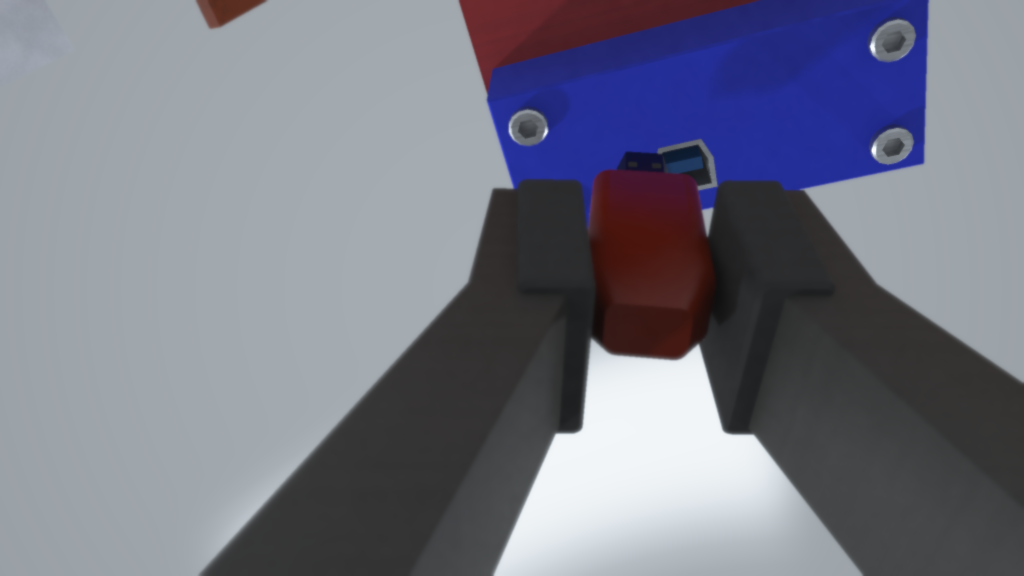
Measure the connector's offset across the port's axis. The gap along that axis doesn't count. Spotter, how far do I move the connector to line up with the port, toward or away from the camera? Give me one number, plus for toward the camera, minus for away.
-4.8 mm
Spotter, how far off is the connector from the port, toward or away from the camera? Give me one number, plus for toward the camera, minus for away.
+4.8 mm
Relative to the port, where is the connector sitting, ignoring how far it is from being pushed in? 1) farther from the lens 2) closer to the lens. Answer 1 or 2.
2
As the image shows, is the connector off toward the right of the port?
No
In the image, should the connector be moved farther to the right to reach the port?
Yes
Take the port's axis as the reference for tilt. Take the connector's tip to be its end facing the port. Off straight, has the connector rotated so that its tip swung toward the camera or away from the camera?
Away from the camera
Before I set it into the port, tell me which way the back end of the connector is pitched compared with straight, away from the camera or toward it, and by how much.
Toward the camera by 7°
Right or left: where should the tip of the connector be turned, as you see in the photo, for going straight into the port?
left
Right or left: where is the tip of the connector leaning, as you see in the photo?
right
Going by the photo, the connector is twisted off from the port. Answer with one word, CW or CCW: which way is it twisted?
CW
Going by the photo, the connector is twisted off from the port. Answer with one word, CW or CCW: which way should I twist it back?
CCW
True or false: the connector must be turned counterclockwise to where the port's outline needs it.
True
